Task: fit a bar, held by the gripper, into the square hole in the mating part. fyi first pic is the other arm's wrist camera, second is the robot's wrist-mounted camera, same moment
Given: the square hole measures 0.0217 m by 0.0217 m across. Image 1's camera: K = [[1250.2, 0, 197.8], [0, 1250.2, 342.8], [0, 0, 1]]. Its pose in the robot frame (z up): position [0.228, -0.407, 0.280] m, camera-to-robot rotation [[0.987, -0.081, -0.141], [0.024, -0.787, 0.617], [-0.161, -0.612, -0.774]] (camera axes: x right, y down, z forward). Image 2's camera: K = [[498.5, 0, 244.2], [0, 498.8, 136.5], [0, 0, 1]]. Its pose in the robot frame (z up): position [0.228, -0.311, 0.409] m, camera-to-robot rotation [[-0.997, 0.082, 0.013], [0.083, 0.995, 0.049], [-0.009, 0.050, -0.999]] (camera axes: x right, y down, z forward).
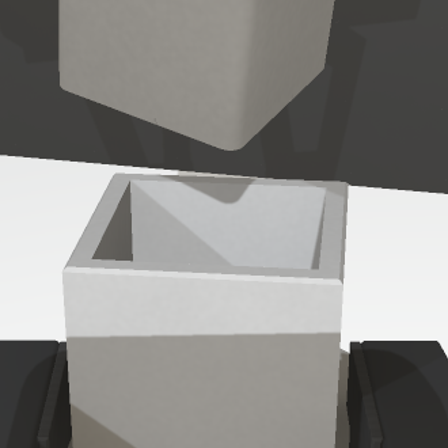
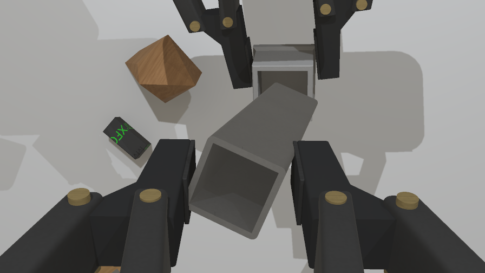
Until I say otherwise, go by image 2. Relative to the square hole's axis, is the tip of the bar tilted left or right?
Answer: right
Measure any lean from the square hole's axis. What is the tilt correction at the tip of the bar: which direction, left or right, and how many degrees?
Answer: Left, 7°
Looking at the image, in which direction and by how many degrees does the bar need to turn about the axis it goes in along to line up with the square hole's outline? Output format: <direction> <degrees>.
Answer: counterclockwise 22
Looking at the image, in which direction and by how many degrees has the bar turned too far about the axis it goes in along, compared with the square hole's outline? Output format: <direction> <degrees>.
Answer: clockwise 22
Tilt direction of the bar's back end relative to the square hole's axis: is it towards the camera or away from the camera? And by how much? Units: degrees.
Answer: 13 degrees towards
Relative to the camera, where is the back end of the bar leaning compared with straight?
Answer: Toward the camera
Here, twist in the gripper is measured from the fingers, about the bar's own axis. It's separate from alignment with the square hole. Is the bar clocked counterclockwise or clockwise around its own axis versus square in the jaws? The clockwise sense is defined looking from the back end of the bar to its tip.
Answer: clockwise
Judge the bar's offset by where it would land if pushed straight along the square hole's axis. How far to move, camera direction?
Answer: 2.1 mm toward the camera.
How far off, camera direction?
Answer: 2.1 mm too far from the camera.
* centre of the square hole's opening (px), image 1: [216, 220]
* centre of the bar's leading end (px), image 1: [194, 74]
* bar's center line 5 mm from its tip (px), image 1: [198, 28]
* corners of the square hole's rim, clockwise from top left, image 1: [130, 179], [326, 187], [318, 269], [91, 259]
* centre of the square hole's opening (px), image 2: [282, 94]
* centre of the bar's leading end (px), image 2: [287, 112]
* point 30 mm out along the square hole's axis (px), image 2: [279, 124]
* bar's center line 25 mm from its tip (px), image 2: [278, 125]
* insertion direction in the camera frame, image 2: [0.11, -0.46, 0.88]
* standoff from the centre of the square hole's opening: 14.5 mm
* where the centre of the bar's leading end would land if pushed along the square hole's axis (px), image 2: [288, 99]
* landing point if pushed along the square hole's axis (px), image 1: [195, 211]
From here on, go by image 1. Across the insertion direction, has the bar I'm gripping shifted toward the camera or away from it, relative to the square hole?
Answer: It has shifted away from the camera.
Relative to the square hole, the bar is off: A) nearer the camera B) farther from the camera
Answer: B
